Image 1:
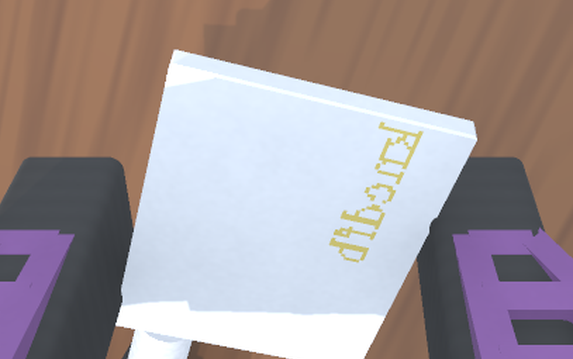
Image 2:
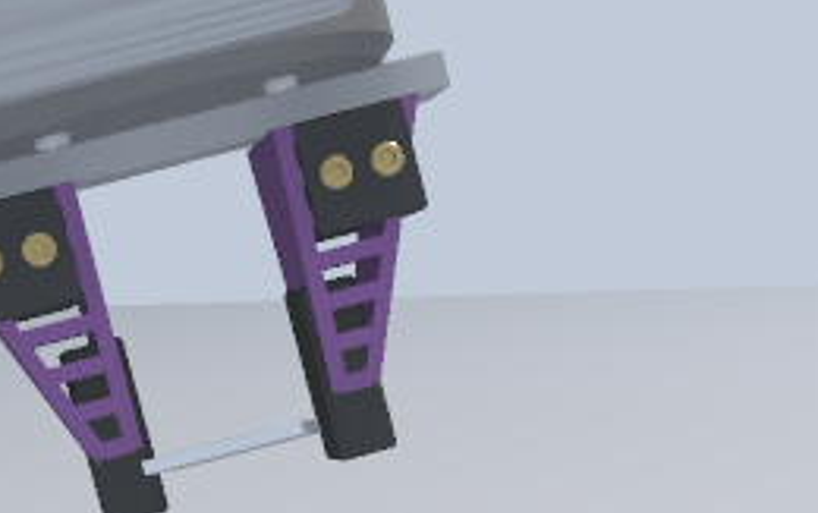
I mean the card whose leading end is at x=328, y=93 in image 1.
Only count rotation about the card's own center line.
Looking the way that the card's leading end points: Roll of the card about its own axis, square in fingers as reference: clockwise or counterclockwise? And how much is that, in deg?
counterclockwise, 1°
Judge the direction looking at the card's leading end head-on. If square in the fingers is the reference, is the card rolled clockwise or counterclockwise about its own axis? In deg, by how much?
clockwise, 1°
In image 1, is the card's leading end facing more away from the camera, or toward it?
toward
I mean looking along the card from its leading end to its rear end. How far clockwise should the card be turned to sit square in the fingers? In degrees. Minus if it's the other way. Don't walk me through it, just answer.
-1
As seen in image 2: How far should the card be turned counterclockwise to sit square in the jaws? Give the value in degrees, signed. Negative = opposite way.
1
